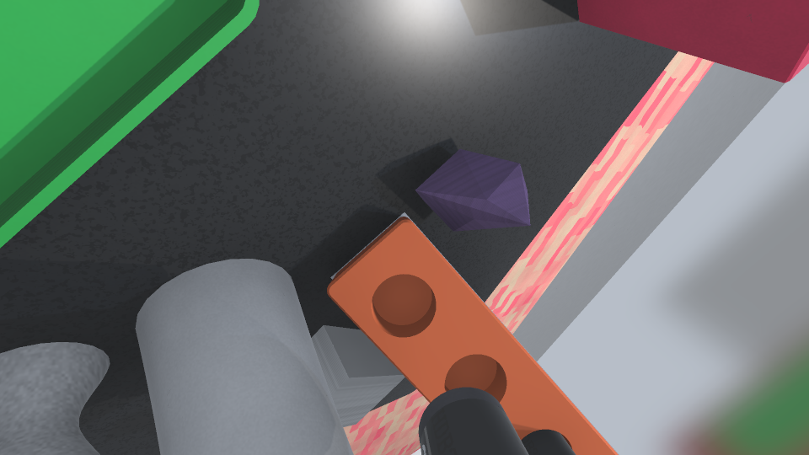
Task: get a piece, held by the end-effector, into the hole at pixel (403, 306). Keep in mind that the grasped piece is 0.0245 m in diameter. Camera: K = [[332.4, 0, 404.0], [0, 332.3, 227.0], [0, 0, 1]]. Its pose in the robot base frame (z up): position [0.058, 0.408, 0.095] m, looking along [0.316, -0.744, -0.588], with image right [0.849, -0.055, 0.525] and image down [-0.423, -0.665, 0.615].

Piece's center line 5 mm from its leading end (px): [465, 437]
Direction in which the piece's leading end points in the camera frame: [-0.08, -0.13, 0.99]
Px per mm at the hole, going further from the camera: 2.4
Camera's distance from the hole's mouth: 13.9 cm
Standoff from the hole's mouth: 44.8 mm
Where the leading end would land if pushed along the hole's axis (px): [437, 350]
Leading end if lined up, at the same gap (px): [411, 359]
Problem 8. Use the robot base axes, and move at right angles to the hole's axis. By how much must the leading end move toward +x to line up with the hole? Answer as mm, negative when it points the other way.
-4.7
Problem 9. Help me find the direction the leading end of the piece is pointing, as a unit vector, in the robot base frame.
[0.30, -0.64, -0.70]
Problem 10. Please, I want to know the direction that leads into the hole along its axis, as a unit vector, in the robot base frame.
[0.31, -0.68, -0.66]
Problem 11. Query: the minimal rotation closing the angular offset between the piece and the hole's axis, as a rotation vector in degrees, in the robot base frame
[-3, -1, 0]
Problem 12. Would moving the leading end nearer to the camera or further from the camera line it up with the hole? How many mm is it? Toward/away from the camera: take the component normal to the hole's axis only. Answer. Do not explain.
21.7 mm nearer
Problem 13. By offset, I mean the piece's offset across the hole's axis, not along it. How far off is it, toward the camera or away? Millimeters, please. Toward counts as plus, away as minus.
-21.7 mm
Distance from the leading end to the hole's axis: 23.6 mm
